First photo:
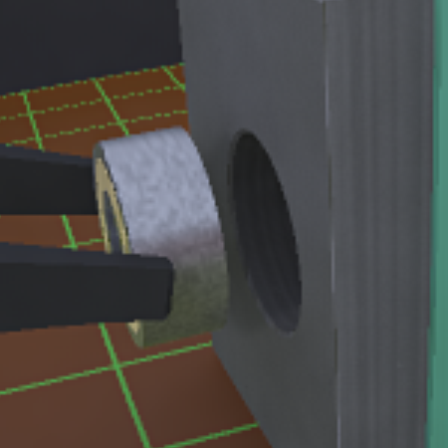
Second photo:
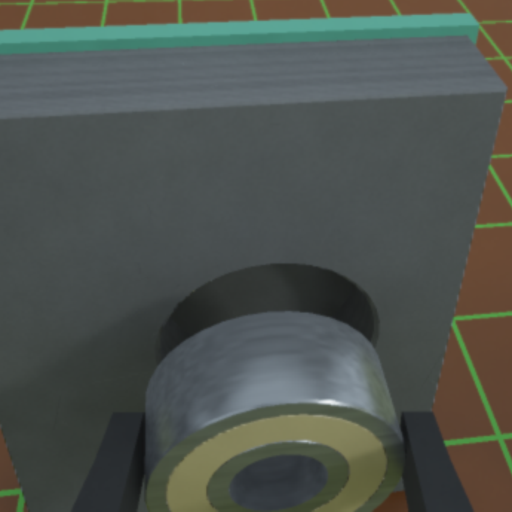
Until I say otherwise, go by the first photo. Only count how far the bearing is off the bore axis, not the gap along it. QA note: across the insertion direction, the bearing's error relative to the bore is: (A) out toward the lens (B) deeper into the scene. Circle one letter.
B
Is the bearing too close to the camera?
No.
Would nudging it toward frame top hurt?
Yes
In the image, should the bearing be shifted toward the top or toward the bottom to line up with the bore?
Toward the bottom
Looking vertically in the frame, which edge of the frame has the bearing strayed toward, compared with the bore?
The top edge
